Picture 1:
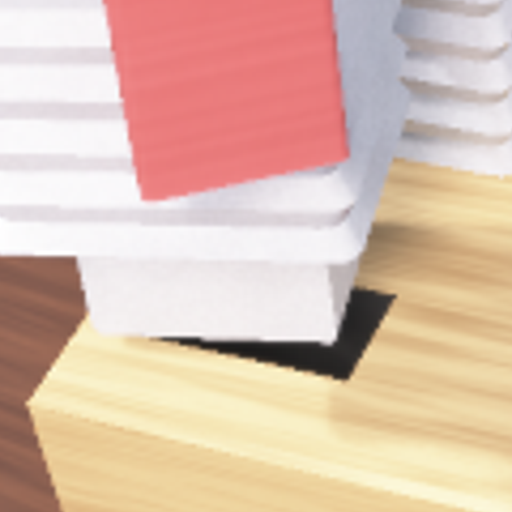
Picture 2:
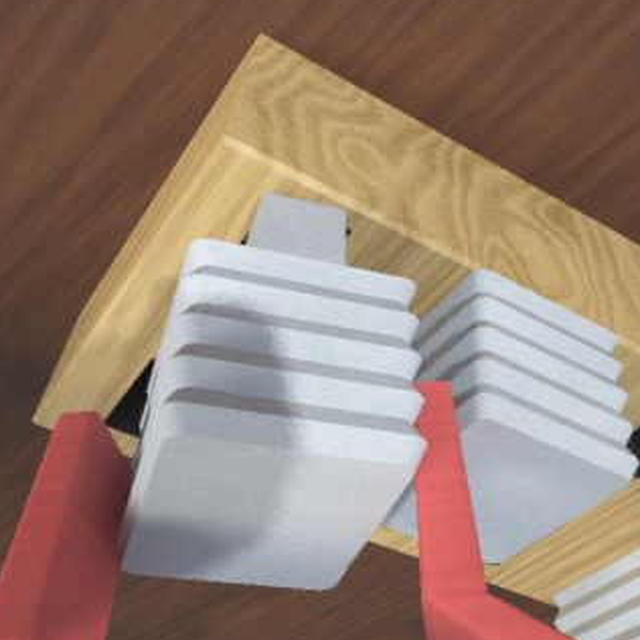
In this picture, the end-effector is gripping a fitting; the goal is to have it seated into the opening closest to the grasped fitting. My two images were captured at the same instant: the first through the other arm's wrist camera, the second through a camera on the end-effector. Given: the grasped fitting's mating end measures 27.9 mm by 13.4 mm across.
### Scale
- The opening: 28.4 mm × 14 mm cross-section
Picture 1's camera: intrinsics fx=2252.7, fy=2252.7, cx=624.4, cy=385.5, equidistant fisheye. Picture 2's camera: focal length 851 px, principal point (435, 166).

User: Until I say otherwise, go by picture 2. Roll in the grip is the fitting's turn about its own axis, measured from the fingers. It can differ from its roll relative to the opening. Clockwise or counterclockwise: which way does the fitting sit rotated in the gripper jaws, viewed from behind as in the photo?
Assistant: Clockwise
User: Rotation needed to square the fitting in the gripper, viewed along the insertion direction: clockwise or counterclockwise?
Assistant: Counterclockwise
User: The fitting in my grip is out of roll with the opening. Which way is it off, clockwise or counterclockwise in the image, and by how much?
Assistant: Counterclockwise, by 13°.
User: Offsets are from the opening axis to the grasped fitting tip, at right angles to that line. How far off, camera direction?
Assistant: 3.1 mm too close to the camera.
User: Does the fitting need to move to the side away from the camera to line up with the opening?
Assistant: Yes
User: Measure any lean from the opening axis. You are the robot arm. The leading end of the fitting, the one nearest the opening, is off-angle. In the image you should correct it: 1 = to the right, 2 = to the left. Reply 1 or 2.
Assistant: 1
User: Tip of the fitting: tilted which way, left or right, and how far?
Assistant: 6° to the left
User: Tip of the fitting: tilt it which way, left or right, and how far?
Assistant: 6° to the right
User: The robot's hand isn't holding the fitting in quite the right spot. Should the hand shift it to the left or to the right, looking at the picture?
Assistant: It should shift it to the left.
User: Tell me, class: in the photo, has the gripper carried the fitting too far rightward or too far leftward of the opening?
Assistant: It has carried it too far rightward.
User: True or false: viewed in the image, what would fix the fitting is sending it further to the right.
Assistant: False
